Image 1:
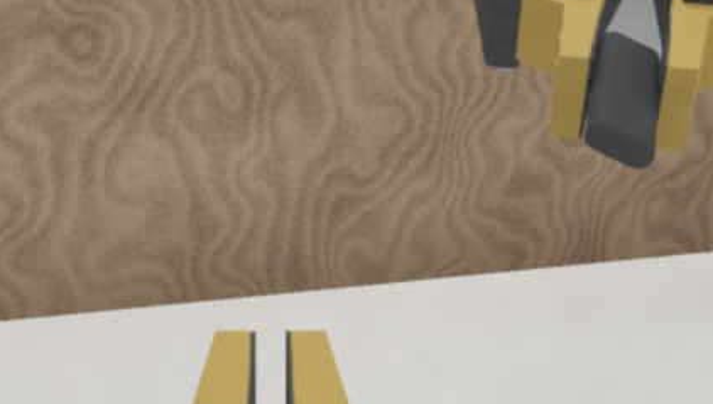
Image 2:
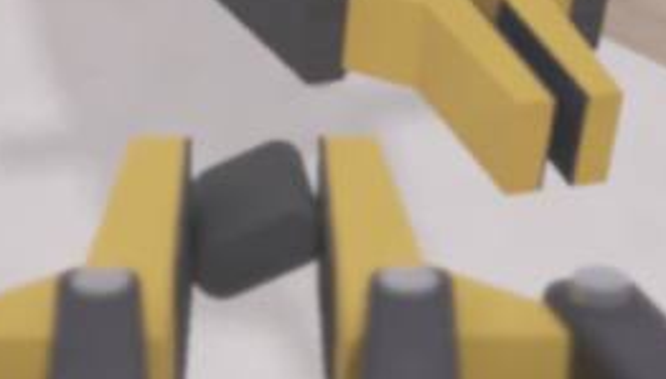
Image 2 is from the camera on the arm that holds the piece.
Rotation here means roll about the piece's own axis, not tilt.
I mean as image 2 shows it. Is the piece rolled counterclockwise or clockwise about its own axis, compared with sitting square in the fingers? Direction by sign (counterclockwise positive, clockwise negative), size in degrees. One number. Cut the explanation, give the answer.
24
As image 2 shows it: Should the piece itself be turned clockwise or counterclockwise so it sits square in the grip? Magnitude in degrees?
24° clockwise
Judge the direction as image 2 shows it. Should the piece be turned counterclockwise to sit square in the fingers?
No
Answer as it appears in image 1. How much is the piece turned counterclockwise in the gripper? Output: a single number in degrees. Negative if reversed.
-24
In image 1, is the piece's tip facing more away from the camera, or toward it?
Toward
